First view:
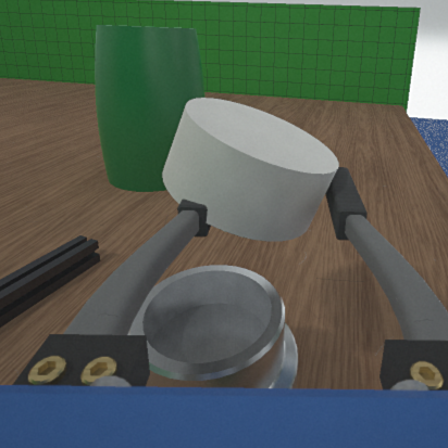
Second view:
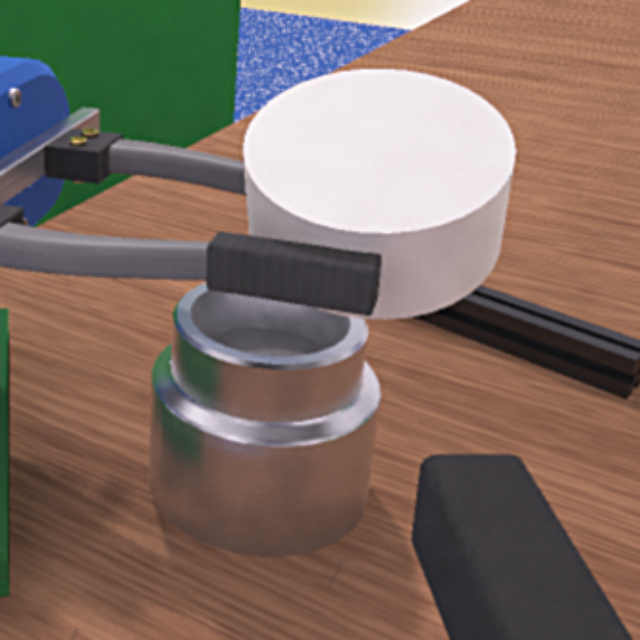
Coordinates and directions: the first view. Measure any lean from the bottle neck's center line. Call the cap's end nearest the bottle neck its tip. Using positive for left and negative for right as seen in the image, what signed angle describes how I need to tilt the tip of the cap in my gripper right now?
-20°

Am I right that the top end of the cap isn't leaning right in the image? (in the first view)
No

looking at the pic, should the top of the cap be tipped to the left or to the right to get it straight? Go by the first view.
left

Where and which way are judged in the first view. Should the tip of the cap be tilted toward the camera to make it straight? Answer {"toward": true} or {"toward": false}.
{"toward": true}

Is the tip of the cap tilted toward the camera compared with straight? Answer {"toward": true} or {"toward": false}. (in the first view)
{"toward": false}

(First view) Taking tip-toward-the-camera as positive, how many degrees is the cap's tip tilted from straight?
-4 degrees

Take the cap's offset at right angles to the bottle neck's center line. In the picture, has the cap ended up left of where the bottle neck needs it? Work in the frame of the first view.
No

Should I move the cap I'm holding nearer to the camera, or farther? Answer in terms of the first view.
I should move it nearer.

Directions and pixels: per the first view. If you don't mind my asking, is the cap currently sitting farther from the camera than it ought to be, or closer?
farther

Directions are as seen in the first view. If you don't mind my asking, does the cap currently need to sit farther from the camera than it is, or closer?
closer
